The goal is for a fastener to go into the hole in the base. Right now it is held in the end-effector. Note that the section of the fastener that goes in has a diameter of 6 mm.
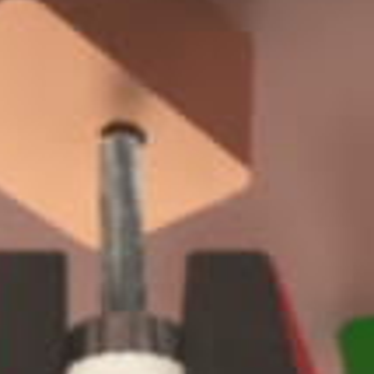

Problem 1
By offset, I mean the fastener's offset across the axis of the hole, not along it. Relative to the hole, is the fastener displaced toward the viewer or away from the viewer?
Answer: Toward the viewer
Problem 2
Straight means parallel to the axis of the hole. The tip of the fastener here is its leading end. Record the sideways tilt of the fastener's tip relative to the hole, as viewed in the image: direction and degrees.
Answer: Left, 8°
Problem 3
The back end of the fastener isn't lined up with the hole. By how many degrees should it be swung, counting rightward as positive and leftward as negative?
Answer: -8°
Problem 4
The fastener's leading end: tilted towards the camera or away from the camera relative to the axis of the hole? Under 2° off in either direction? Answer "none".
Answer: Towards
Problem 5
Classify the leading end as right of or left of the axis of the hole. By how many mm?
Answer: Left, 0.5 mm
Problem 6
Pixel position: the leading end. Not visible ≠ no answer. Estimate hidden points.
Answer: (118, 145)
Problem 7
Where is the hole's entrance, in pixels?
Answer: (123, 136)
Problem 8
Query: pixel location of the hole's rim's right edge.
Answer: (146, 139)
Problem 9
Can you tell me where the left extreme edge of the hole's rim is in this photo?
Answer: (99, 133)
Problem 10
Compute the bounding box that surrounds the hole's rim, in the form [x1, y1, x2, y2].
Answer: [99, 120, 146, 152]
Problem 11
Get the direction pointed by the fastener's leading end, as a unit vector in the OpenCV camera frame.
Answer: [0.00, -0.85, 0.52]
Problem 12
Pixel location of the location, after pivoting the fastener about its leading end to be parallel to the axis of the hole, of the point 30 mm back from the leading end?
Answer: (90, 339)
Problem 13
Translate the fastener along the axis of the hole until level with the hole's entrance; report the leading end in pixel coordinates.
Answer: (121, 122)
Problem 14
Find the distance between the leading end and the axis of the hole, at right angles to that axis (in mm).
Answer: 2.9 mm
